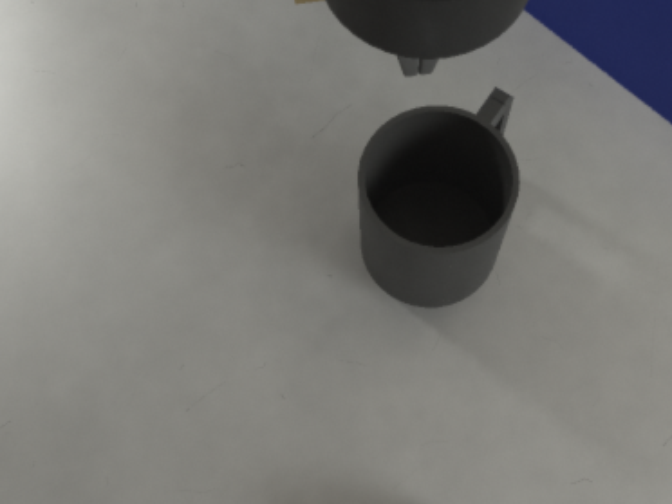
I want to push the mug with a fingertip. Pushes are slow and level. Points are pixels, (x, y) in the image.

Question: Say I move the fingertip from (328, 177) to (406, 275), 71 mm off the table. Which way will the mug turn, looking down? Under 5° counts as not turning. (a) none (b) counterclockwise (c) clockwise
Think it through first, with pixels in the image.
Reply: In the image, it goes mostly down.
The center of mass is at (438, 208). Projected to the push's height, it's at (441, 188).
The push's line passes left of the center of mass.
Pushing down, left of the center of mass, turns it counterclockwise.
Answer: b
